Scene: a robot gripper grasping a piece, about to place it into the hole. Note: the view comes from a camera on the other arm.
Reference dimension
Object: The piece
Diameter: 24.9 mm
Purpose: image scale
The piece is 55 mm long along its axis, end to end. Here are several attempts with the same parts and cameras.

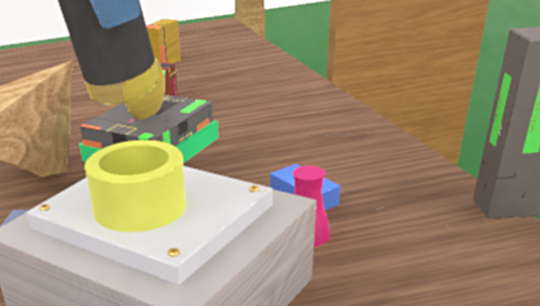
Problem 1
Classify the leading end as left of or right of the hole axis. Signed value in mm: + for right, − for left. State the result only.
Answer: 0.3

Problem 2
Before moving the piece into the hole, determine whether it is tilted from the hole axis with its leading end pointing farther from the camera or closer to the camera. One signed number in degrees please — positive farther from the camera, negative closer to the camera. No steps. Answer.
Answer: 6
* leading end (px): (125, 90)
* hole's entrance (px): (133, 159)

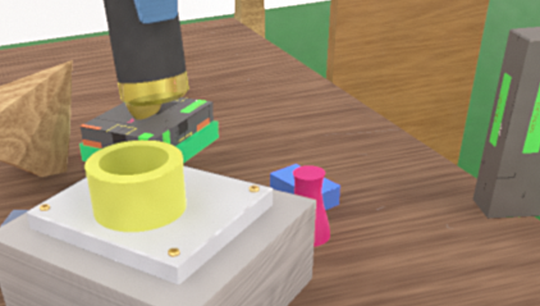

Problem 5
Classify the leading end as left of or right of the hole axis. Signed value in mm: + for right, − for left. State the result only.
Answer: 10.6

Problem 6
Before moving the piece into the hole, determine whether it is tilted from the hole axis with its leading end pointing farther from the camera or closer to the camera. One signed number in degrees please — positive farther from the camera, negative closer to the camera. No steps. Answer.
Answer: -8
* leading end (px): (155, 99)
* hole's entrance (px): (133, 159)

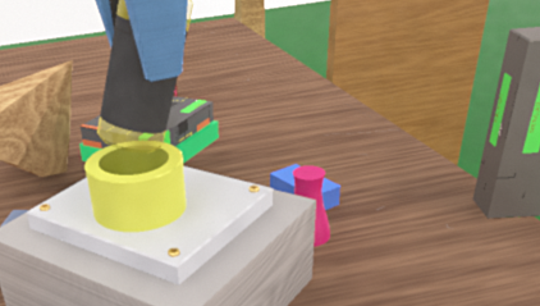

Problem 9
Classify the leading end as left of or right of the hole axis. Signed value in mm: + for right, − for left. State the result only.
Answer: -0.8

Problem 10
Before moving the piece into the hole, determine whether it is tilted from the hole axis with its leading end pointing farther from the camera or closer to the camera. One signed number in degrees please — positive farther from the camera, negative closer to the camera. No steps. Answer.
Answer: -4
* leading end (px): (129, 142)
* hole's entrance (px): (133, 159)

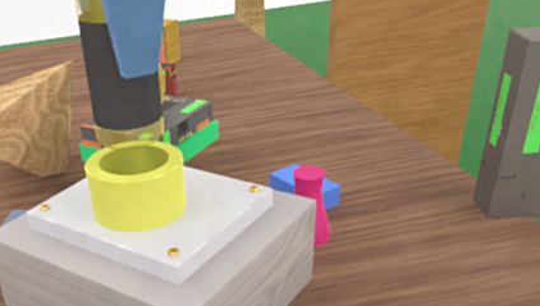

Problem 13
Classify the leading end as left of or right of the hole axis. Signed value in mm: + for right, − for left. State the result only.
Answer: 0.0

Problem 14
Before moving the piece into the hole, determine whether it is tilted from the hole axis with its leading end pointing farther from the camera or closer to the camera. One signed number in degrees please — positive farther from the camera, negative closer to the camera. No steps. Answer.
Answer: 0
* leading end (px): (130, 138)
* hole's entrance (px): (133, 159)

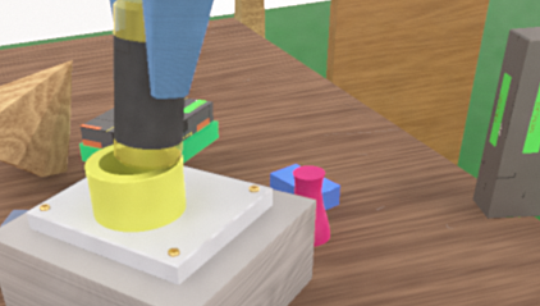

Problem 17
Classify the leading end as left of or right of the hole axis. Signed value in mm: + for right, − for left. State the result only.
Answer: 5.3

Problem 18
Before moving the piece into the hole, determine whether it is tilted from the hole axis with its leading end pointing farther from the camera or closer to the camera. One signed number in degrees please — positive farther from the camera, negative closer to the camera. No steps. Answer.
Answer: -3
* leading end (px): (147, 159)
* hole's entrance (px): (133, 159)

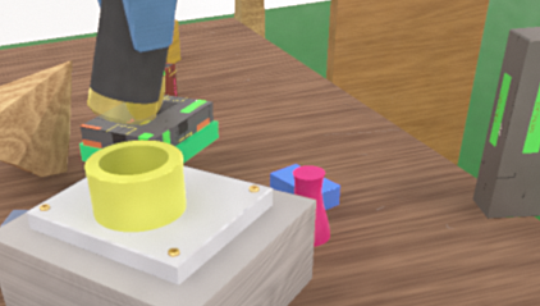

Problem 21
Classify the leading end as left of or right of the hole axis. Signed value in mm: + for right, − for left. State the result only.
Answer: -2.4

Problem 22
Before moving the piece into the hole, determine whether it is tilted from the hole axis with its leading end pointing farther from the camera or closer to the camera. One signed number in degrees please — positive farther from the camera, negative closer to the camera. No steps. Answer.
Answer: -3
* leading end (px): (121, 114)
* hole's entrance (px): (133, 159)

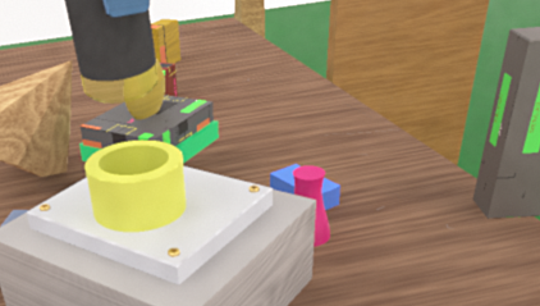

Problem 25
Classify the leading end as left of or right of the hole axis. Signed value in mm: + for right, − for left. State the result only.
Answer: -0.8

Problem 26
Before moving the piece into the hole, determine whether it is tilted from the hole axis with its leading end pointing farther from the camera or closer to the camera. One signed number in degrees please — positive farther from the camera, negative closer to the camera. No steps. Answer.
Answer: 5
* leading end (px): (122, 89)
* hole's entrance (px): (133, 159)

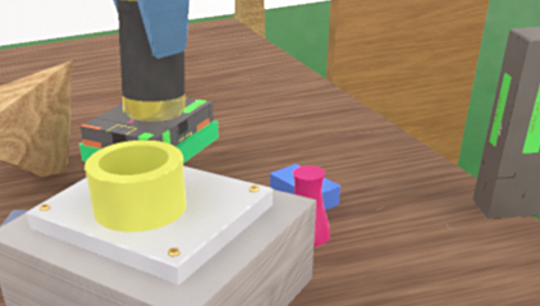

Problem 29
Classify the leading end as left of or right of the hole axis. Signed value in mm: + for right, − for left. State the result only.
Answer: 10.0

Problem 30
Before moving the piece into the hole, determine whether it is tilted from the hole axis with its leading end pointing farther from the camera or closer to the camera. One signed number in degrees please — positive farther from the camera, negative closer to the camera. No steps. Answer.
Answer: -4
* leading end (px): (154, 114)
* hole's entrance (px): (133, 159)
